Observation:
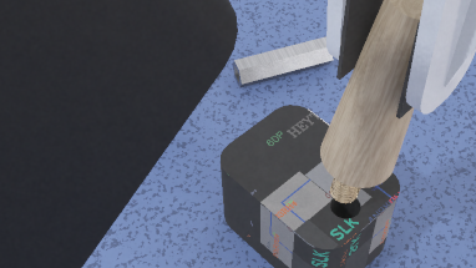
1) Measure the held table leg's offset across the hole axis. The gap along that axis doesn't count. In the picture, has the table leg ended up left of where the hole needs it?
Yes

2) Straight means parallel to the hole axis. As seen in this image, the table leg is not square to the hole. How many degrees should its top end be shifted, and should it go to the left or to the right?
6 degrees, to the left

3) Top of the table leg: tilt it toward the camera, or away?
Away

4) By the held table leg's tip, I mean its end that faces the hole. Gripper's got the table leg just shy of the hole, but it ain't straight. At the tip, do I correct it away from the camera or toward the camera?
Toward

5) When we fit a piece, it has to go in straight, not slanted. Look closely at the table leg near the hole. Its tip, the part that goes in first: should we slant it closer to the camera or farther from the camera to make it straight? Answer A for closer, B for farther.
A
